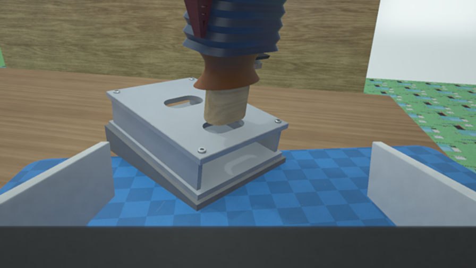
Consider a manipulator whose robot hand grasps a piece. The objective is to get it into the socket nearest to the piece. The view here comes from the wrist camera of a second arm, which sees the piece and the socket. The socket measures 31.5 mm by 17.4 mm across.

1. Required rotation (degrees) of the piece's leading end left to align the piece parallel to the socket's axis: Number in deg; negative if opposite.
0
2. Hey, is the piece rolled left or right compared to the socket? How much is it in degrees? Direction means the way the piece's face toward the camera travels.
0°
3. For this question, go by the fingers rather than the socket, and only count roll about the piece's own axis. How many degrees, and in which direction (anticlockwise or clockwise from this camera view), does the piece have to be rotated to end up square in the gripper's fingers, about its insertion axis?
10°, anticlockwise
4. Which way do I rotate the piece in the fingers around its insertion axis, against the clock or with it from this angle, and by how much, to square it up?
Against the clock, 10°
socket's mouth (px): (224, 124)
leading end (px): (224, 117)
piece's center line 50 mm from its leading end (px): (234, 38)
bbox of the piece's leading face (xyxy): [204, 110, 243, 125]
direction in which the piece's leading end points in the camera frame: [-0.13, 0.87, 0.47]
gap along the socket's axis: 5 mm
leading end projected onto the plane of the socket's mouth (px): (224, 124)
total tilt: 0°
